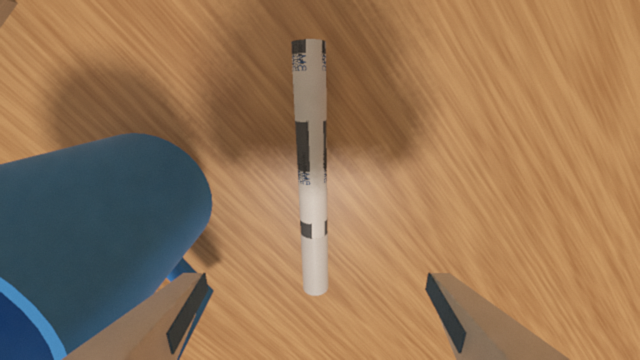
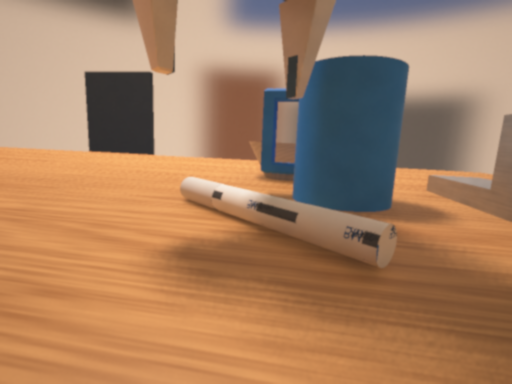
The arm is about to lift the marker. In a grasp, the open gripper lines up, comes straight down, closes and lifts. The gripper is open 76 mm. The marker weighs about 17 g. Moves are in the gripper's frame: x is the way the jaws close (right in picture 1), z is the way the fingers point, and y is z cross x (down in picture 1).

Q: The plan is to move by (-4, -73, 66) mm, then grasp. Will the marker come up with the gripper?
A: Yes
